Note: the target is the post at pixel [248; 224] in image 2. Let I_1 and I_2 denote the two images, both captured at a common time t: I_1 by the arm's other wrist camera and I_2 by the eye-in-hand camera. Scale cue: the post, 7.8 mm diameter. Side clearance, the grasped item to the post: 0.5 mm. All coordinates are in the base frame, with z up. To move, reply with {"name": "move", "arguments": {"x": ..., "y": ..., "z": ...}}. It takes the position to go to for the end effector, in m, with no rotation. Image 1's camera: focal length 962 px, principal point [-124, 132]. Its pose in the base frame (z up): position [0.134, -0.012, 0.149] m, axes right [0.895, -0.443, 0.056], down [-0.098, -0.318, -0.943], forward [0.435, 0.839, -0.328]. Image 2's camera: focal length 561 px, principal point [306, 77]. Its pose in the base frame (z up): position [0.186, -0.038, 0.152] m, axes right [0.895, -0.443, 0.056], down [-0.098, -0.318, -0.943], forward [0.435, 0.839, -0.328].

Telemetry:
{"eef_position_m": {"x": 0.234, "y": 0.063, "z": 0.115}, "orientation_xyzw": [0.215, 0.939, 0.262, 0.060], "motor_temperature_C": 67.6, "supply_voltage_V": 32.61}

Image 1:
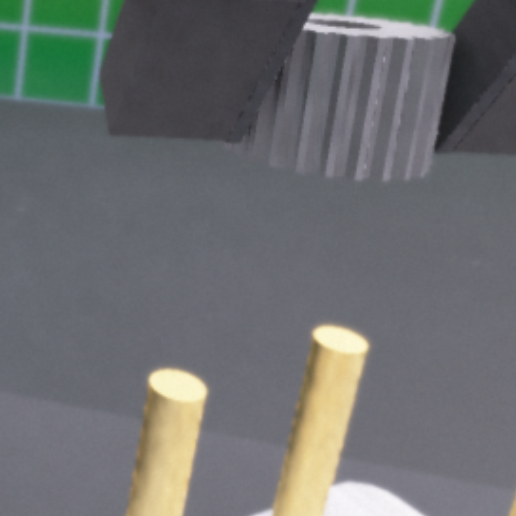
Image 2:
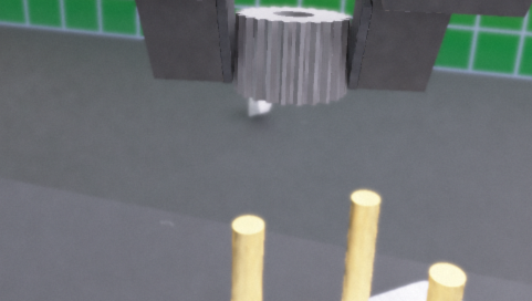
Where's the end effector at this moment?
{"x": 0.234, "y": 0.063, "z": 0.115}
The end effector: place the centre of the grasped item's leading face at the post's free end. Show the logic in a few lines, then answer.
Now at {"x": 0.234, "y": 0.063, "z": 0.115}
Move by {"x": -0.004, "y": 0.012, "z": -0.040}
x: 0.234 - 0.004 = 0.230
y: 0.063 + 0.012 = 0.075
z: 0.115 - 0.040 = 0.075
Final answer: {"name": "move", "arguments": {"x": 0.230, "y": 0.075, "z": 0.075}}
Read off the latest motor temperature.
67.6 C
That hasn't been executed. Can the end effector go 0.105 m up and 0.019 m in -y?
{"name": "move", "arguments": {"x": 0.234, "y": 0.044, "z": 0.220}}
